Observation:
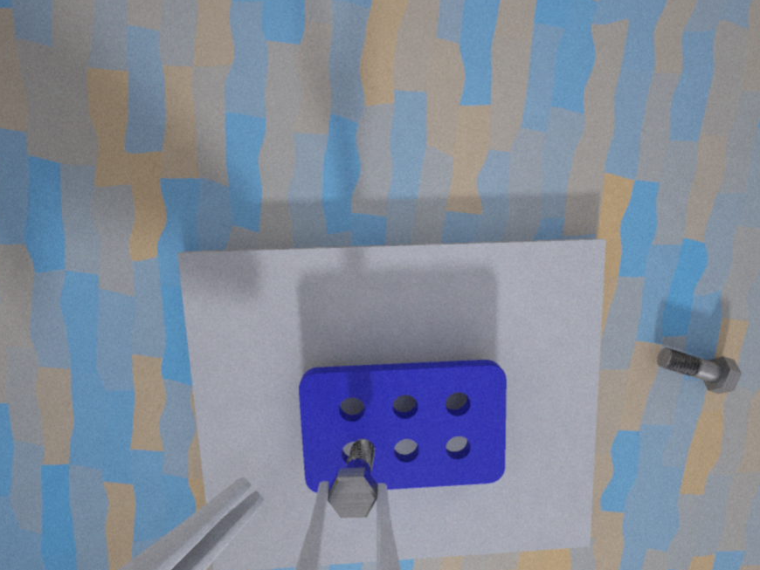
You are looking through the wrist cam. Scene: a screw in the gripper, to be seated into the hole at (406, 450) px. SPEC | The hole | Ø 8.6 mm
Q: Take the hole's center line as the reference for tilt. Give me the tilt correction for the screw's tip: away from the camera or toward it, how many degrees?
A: Away from the camera, 1.8°
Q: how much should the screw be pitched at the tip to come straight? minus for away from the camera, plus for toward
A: -1.8°
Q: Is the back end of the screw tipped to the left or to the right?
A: left
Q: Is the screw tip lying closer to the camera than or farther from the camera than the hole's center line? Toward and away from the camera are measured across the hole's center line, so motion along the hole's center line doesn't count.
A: Closer
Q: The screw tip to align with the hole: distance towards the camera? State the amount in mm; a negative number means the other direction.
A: -5.6
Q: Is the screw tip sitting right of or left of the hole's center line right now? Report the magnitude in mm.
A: 14.3 mm left
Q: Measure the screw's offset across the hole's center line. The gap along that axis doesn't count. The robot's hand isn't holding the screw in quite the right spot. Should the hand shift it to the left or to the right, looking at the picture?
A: It should shift it to the right.
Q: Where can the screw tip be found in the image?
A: [363, 449]
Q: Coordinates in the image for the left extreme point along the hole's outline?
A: [393, 452]
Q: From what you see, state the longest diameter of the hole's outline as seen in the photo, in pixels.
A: 25
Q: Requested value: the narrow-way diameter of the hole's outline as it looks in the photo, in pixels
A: 23
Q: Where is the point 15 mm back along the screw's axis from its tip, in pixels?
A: [357, 473]
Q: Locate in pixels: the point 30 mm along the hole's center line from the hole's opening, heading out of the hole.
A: [414, 498]
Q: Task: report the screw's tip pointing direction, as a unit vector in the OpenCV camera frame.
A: [0.04, -0.24, 0.97]
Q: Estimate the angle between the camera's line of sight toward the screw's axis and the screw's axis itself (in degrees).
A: 28.6
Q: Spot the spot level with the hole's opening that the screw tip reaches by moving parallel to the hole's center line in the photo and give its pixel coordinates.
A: [363, 439]
